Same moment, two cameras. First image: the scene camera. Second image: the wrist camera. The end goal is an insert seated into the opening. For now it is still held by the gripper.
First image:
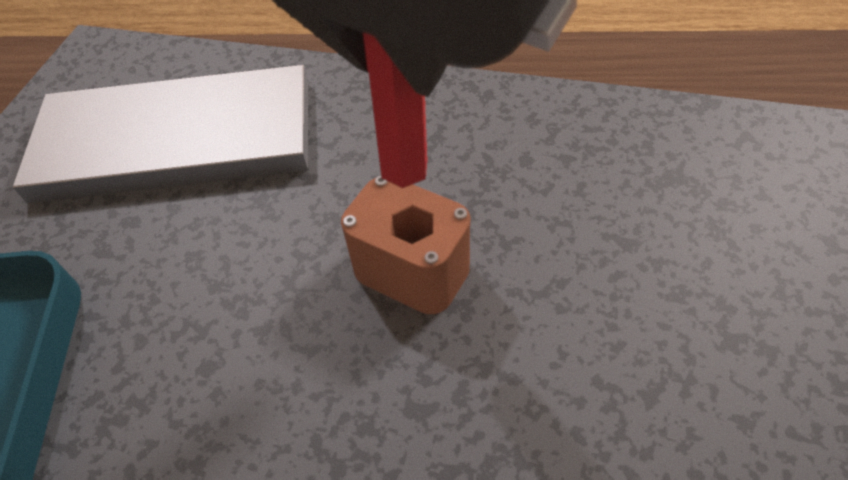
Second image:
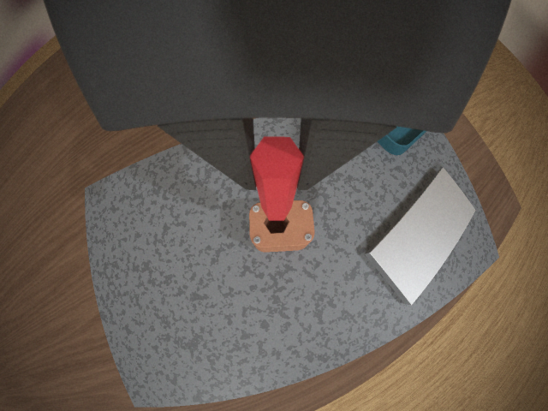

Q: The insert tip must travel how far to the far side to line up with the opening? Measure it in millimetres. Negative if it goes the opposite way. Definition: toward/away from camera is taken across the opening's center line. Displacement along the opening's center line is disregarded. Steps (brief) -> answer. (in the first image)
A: The first image: bottom at [404, 169], opening at [412, 224]
The second image: bottom at [276, 207], opening at [276, 221]
Let g be the gap along the axis, d the offset away from the first image's camera, and s the offset to the right in the first image
s ≈ -0.5 mm
In the first image it looks 20.1 mm out along the axis: 0.6 g + 0.8 d = 20.1
In the second image it looks 8.8 mm out along the axis: 0.23 g - 0.75 d - 0.62 s = 8.8
Solving: g = 34.5 mm, d = -0.7 mm
Answer: 0.7
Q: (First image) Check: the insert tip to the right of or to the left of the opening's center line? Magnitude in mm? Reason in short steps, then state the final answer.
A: Bottom at [404, 169], opening at [412, 224]
Gap along the axis ≈ 34.4 mm
Pushed straight in, it lands at [411, 225]
Its miss has a component of 1.3 px left
Scale that way ≈ 2.45 px/mm
Offset = 1.3 / 2.45 = 0.5 mm
Answer: Left, 0.5 mm
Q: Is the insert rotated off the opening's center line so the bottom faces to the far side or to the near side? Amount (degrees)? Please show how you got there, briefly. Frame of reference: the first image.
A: If it were straight, the insert would be seen about 42° from end-on
It's seen about 44° from end-on
Its upper end leans 44 - 42 = 2° to the far side, so its bottom points to the near side
Answer: Near side, 2 deg
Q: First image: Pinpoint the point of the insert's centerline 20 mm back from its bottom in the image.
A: [401, 128]
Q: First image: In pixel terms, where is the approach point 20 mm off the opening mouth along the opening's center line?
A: [408, 193]
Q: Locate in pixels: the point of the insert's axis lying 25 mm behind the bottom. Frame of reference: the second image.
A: [276, 195]
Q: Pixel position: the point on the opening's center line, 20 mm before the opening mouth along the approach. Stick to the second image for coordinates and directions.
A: [276, 215]
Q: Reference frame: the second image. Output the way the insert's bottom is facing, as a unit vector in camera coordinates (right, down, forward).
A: [0.01, 0.26, 0.96]
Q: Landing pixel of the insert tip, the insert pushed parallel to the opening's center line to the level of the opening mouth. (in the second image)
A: [276, 220]
